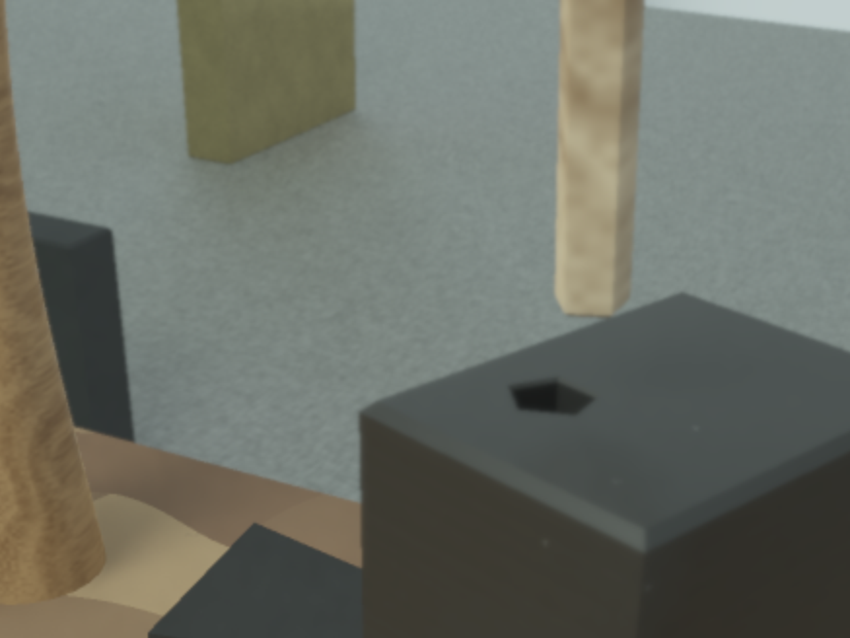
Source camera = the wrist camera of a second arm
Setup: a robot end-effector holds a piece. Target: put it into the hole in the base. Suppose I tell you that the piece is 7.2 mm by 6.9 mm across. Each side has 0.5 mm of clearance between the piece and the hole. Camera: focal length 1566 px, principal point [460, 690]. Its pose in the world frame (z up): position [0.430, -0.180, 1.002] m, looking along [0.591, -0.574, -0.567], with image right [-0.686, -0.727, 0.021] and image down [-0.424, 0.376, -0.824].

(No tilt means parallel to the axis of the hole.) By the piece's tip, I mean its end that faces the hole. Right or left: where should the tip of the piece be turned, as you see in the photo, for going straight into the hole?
left
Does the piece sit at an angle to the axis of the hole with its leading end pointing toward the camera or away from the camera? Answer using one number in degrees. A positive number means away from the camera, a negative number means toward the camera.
3
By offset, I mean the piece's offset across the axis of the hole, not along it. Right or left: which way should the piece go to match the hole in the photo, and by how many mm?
Left, 3.2 mm
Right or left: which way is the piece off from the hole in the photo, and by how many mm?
Right, 3.2 mm
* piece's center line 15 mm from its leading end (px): [596, 148]
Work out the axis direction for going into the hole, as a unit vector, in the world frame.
[0.00, 0.00, -1.00]
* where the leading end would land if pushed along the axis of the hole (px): [585, 391]
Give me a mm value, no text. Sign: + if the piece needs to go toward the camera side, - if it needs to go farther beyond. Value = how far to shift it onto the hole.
1.5
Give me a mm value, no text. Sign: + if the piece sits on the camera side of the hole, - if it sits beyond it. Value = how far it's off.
-1.5
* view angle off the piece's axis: 67°
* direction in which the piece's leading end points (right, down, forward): [0.02, 0.80, 0.60]
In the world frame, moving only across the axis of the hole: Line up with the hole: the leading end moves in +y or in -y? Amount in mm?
+y, 3.2 mm
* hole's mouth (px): [552, 396]
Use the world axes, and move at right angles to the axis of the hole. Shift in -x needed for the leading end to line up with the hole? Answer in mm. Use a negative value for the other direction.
-1.4
